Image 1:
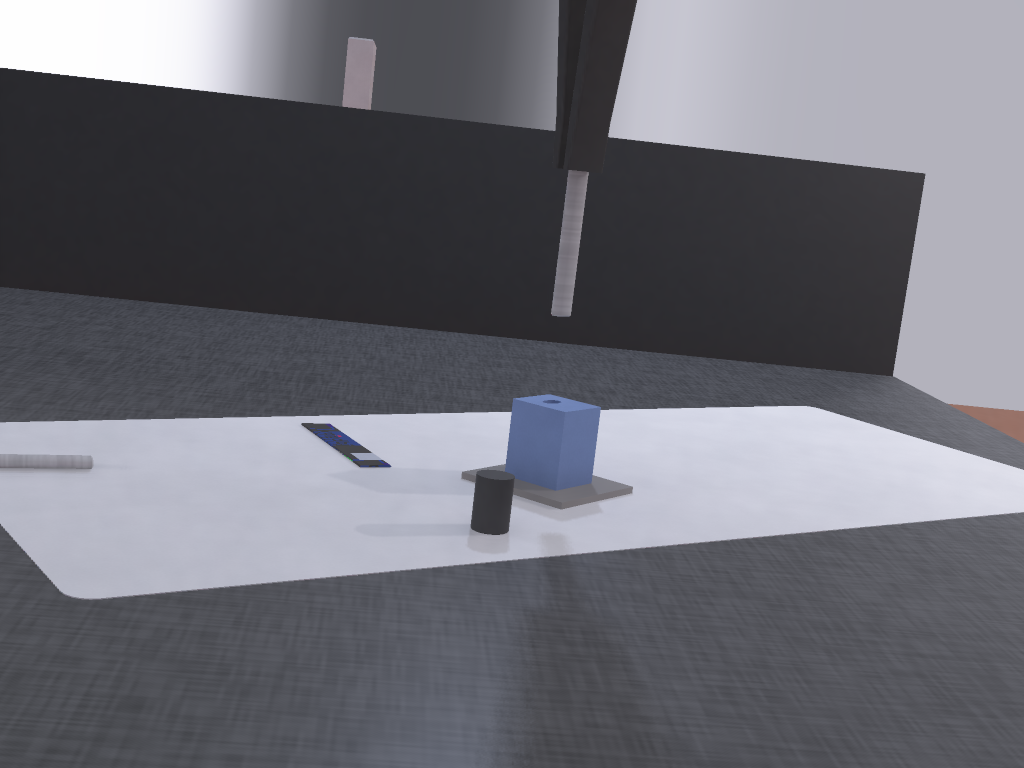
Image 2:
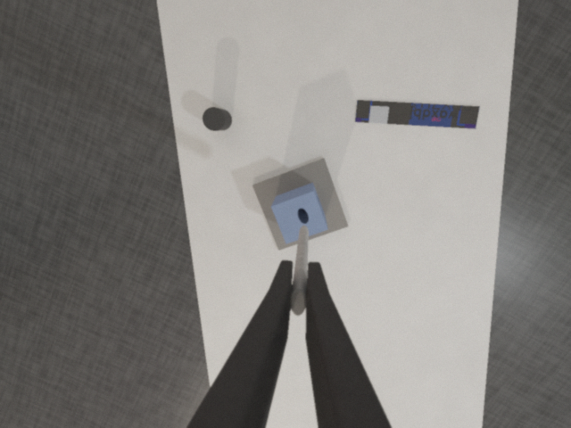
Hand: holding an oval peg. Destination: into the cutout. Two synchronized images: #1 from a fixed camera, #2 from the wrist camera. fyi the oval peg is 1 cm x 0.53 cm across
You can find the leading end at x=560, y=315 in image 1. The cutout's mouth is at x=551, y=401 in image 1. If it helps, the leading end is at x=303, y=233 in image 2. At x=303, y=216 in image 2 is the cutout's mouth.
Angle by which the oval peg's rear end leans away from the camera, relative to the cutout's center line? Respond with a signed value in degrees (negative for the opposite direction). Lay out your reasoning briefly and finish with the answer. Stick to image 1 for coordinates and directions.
If it were straight, the oval peg would be seen about 83° from end-on
It's seen about 82° from end-on
Its rear end leans 83 - 82 = 1° toward the camera, so its leading end points away from the camera
Final answer: -1

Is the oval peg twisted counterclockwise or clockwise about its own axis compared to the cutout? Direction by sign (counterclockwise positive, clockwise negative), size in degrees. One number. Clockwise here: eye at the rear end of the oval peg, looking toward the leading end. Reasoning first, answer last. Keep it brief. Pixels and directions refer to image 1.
Across its leading end, its midline runs from x=552, y=315 to x=568, y=316
Matched to the cutout, that would run from x=555, y=316 to x=566, y=315
So it's rolled about 23° clockwise
Final answer: -23

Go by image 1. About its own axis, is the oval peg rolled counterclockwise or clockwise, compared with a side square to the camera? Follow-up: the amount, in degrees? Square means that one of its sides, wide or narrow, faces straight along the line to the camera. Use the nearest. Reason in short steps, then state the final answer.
Across its leading end, its midline runs from x=552, y=315 to x=568, y=316
Square to the camera, that would run from x=551, y=314 to x=570, y=317
So it's rolled about 31° counterclockwise
Final answer: Counterclockwise, 31°
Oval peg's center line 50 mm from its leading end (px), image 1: x=574, y=206
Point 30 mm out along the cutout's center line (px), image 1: x=559, y=338
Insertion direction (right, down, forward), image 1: [-0.11, 0.98, 0.17]
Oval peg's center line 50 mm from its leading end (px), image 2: x=300, y=269
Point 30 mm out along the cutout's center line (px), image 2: x=302, y=228
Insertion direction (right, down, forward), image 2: [0.06, -0.24, 0.97]
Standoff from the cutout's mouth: 40.2 mm
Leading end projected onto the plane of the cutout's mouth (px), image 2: x=304, y=215
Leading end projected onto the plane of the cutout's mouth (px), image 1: x=550, y=401

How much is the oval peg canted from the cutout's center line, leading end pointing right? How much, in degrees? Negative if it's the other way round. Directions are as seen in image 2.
1

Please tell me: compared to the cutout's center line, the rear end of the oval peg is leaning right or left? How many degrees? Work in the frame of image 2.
Left, 1°
